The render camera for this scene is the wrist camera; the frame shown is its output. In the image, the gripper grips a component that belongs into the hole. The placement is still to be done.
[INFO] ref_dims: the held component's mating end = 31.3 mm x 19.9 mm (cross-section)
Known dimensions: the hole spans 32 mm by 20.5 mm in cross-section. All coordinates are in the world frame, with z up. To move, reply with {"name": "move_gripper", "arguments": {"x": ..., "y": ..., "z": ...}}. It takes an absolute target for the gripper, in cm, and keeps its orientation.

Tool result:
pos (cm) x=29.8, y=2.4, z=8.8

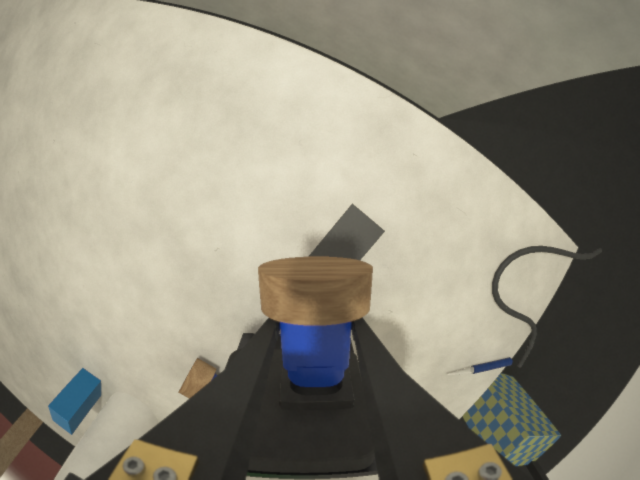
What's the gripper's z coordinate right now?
8.8
